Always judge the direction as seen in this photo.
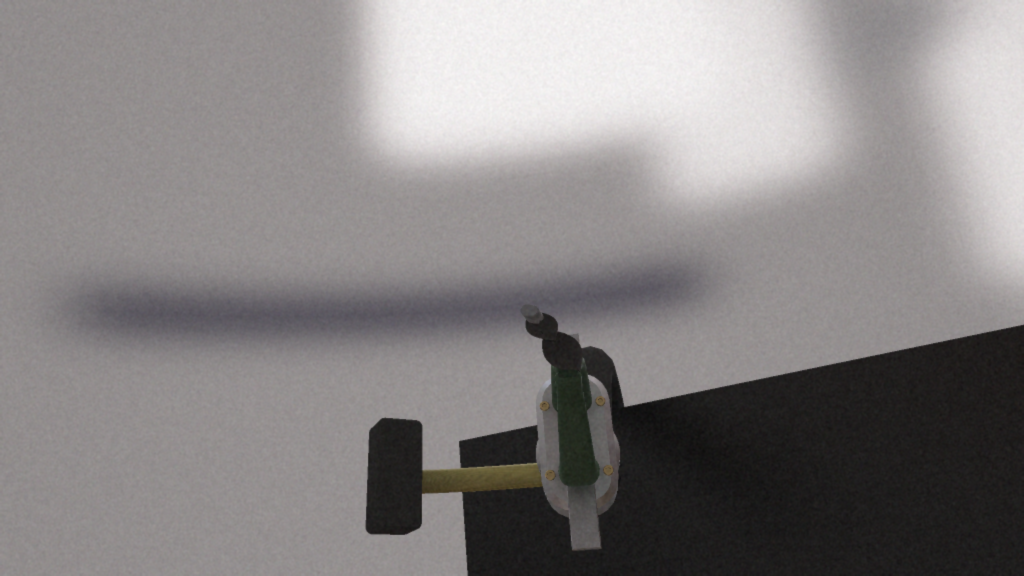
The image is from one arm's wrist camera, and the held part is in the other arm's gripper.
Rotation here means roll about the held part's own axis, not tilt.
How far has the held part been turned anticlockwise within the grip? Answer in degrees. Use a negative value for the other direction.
-16.1

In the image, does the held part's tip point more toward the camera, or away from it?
Toward

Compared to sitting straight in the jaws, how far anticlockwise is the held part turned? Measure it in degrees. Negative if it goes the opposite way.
-16.1
